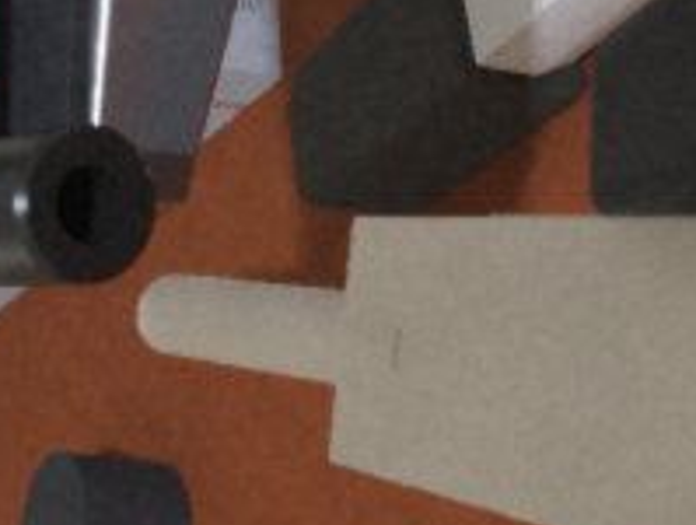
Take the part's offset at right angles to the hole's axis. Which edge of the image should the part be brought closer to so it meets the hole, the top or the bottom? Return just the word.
top
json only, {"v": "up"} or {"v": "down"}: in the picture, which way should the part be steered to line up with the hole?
{"v": "up"}
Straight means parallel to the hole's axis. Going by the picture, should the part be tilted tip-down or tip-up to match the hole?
tip-down
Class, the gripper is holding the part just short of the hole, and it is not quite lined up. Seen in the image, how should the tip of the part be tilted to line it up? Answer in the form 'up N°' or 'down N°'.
down 4°
